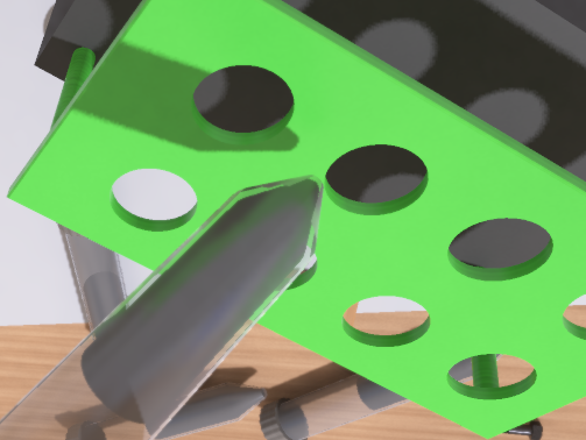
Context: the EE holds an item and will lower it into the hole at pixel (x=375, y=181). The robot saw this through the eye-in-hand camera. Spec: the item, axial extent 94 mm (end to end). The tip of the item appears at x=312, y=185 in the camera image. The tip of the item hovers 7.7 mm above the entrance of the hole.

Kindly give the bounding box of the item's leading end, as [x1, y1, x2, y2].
[300, 174, 323, 195]
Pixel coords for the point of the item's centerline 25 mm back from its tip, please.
x=229, y=271
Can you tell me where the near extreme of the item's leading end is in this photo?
x=313, y=175
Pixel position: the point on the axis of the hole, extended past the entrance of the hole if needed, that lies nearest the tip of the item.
x=375, y=214
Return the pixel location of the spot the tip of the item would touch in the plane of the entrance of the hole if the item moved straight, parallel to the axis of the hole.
x=313, y=152
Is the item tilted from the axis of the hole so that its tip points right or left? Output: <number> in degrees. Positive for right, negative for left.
+25
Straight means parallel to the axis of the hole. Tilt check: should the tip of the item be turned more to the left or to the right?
left
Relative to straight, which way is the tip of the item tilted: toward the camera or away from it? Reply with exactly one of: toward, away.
away
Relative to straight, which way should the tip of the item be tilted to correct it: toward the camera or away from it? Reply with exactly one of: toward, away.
toward
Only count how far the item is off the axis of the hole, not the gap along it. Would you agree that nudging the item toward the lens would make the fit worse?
Yes
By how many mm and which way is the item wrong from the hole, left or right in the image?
9.6 mm left
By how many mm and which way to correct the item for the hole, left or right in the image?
9.6 mm right
